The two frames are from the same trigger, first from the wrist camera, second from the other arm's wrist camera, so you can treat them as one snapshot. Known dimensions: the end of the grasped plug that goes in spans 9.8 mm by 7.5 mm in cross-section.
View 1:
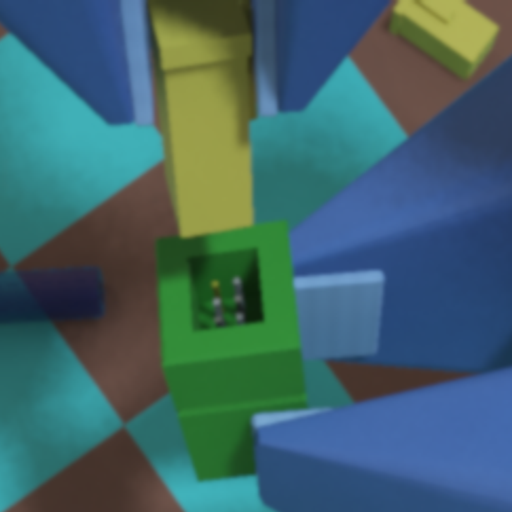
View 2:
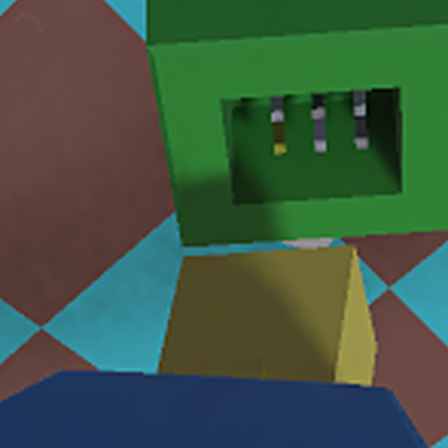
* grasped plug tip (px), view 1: (208, 203)
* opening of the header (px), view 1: (225, 289)
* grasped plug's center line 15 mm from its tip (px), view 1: (198, 69)
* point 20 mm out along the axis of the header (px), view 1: (199, 156)
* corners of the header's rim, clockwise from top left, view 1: (187, 257), (257, 247), (264, 322), (192, 331)
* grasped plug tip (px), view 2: (282, 298)
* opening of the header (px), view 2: (314, 148)
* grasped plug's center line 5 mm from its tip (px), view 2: (271, 362)
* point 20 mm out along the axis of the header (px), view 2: (329, 417)
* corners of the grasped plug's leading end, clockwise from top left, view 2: (183, 253), (355, 241), (377, 342), (216, 350)
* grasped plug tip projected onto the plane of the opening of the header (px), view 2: (276, 153)
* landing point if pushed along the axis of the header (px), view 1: (222, 273)
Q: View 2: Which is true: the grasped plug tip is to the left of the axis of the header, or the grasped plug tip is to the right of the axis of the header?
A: left
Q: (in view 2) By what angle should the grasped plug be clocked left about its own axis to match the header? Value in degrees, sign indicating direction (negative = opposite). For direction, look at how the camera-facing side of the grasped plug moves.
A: -8
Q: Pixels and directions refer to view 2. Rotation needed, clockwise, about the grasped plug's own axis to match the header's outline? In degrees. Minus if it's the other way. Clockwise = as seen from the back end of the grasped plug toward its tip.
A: +8
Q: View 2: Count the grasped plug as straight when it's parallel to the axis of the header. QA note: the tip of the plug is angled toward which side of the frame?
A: Right
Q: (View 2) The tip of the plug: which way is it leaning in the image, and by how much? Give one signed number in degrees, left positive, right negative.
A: -9°
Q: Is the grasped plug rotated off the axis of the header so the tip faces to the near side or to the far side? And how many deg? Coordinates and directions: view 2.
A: far side, 5°
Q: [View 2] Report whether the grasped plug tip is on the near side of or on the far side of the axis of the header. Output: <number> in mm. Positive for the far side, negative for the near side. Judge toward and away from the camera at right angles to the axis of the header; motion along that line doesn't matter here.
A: +0.3
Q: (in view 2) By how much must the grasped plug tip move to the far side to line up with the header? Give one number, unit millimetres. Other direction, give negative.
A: -0.3
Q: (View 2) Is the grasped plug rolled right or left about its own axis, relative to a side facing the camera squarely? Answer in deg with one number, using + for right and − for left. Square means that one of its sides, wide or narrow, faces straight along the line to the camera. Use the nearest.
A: -20
